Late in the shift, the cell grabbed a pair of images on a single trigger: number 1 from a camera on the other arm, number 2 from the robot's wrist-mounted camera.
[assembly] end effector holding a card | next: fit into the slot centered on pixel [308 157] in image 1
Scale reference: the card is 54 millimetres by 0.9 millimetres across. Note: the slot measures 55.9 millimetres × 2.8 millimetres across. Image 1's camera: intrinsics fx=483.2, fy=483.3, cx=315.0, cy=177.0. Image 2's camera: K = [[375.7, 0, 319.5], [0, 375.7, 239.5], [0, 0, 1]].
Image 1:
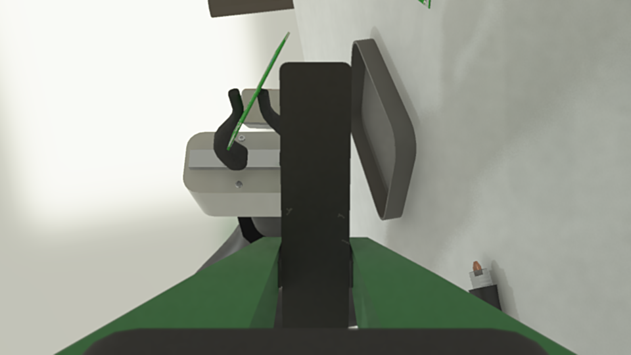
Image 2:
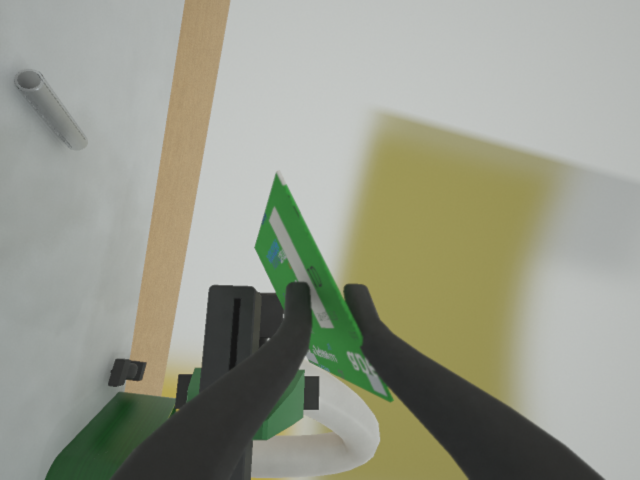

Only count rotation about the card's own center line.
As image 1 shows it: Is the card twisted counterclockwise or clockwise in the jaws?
Clockwise

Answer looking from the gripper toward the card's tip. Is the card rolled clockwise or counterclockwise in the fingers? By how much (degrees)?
28.6° counterclockwise

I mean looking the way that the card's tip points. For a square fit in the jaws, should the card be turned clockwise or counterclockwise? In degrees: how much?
28.6° clockwise

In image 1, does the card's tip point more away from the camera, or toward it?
Toward
